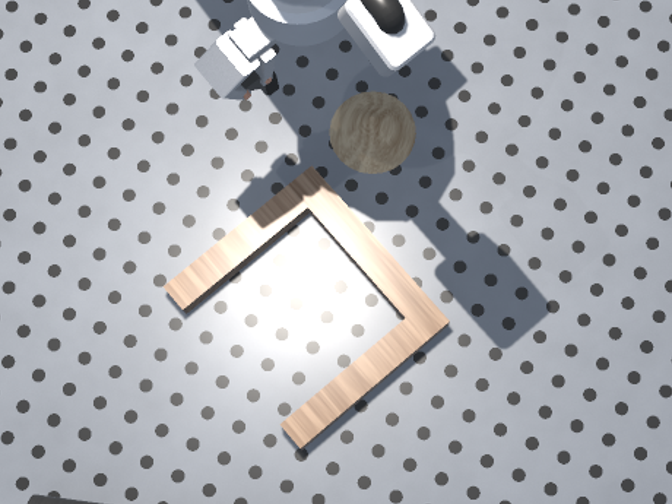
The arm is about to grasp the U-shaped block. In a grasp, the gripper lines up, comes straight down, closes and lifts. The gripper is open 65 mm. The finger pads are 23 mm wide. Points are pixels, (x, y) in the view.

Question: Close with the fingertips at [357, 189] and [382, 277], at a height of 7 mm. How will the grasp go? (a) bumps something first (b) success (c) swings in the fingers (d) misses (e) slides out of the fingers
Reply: a
